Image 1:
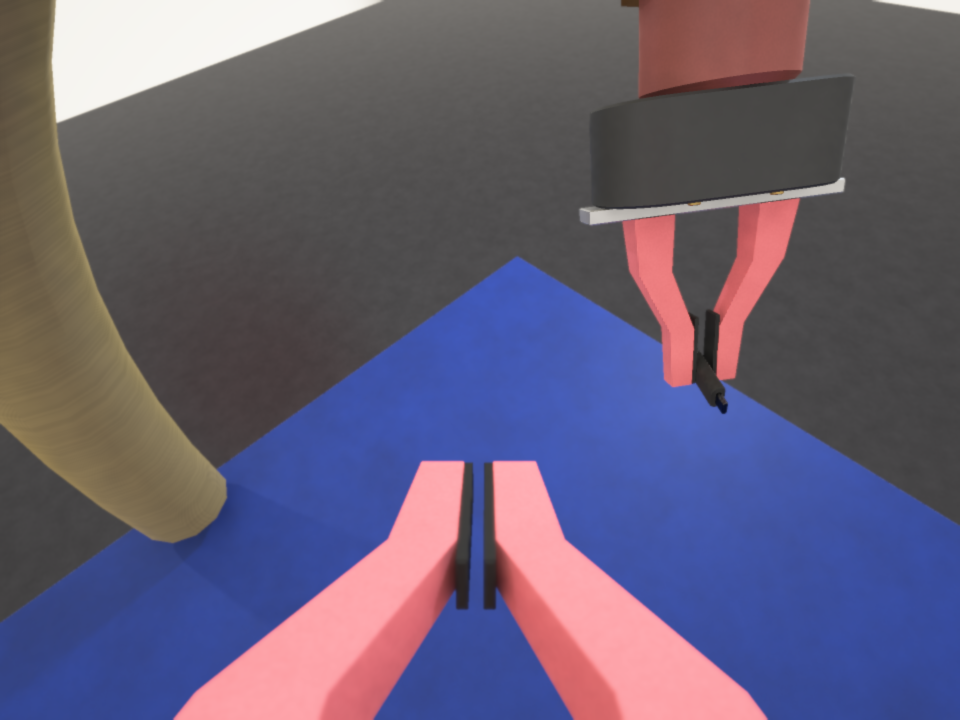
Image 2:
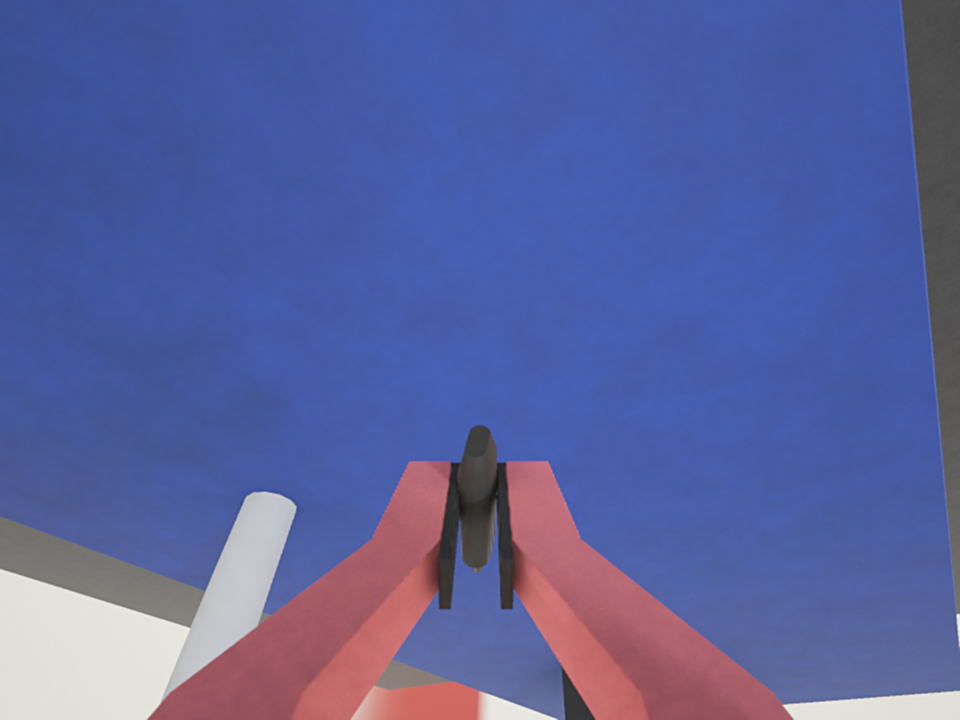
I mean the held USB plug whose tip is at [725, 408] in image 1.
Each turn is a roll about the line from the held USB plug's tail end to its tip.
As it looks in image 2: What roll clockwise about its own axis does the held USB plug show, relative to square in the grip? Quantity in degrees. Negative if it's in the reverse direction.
10
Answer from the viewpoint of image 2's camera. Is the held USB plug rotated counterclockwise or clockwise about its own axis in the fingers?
clockwise
